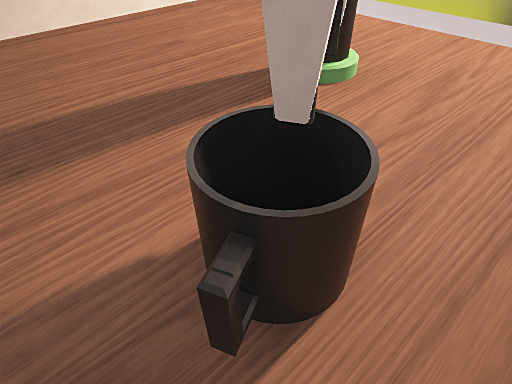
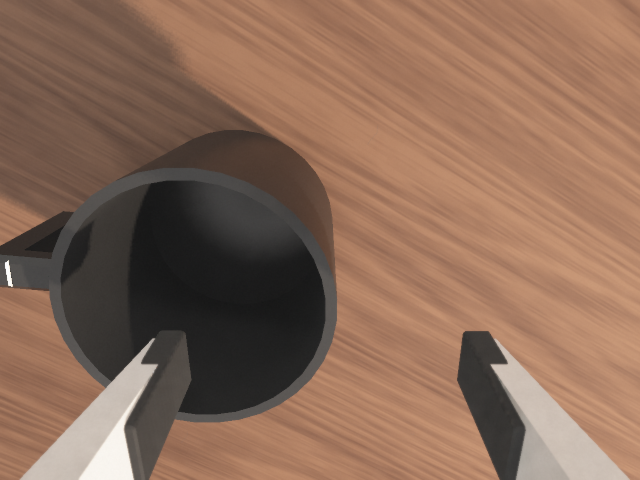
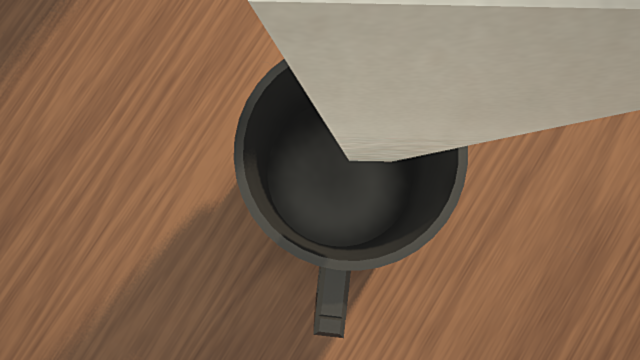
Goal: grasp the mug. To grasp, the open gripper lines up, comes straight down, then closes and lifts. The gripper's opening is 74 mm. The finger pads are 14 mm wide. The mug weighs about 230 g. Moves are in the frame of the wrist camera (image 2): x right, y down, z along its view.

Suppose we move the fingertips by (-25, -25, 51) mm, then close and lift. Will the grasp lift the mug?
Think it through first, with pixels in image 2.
Open fingertips: (161, 257) and (352, 257)
Their height above the table: 42 mm
Way in: clear.
The fingers overlap it by 39 mm from their tips.
Width at the pads: 3 mm
Once gripped, the pads press on it head-on.
Weight: about 230 g
Center of mass: (211, 249), 47 mm horizontally from the middle of where it's gripped
The pads can hold that.
Answer: Yes

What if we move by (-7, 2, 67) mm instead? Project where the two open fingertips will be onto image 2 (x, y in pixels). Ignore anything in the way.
(218, 321) and (394, 321)
